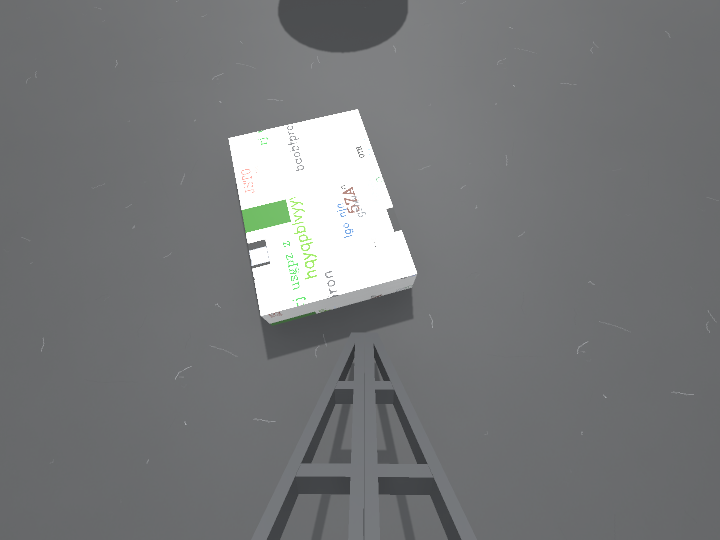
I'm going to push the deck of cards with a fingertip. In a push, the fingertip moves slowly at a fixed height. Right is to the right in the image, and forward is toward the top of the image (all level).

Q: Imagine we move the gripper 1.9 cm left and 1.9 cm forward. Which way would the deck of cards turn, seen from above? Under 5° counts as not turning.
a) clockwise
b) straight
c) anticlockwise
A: a

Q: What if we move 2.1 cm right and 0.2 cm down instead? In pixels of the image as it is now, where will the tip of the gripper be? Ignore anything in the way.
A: [420, 339]
